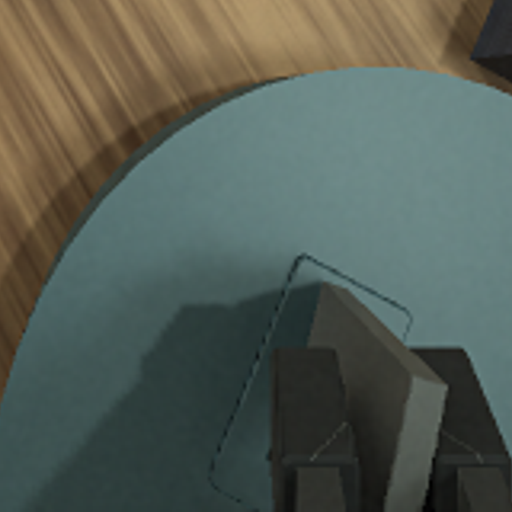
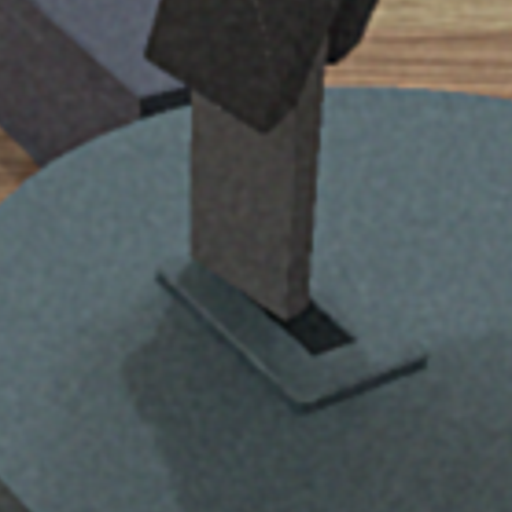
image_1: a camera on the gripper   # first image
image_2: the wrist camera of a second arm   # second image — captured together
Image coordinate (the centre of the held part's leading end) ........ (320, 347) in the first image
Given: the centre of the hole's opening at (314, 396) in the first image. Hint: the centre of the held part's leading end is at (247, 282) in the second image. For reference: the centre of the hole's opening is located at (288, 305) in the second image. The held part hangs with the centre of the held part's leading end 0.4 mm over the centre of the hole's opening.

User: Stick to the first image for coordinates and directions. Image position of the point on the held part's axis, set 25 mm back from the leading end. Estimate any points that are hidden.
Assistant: (355, 398)
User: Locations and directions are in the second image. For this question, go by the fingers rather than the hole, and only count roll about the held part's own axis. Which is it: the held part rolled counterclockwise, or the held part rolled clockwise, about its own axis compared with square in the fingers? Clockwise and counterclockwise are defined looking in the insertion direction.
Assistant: clockwise
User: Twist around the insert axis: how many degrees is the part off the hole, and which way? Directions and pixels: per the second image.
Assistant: 9.4°, counterclockwise
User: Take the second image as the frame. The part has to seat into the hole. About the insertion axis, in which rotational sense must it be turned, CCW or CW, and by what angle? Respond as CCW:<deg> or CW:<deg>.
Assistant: CW:9.4
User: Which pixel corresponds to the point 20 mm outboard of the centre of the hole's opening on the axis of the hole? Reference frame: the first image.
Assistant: (345, 441)
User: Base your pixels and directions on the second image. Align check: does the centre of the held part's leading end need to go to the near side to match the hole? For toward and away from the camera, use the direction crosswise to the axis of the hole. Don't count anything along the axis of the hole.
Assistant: yes
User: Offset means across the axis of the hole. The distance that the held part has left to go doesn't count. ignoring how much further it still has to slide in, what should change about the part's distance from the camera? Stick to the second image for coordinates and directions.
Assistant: make it closer
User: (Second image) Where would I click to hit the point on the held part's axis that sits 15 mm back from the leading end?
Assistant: (251, 179)
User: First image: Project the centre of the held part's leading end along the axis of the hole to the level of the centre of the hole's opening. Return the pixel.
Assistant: (319, 347)
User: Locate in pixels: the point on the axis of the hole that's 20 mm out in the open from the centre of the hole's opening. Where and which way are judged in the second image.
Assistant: (297, 162)
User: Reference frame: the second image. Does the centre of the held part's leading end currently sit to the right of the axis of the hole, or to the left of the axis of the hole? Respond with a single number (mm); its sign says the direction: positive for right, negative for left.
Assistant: -5.1
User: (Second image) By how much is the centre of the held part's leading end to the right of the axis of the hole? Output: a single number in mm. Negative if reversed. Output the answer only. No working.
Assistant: -5.1
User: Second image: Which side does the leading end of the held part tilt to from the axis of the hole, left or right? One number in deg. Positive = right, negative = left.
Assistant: 0.0
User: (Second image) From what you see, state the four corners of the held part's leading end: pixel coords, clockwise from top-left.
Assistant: (189, 256), (212, 245), (308, 309), (284, 321)
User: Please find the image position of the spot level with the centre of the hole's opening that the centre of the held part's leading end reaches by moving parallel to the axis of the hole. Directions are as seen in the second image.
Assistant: (247, 285)
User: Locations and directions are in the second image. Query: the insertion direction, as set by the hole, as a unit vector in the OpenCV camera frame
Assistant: [-0.06, 0.81, 0.58]
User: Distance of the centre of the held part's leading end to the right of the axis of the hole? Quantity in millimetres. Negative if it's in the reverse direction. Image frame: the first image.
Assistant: +1.0
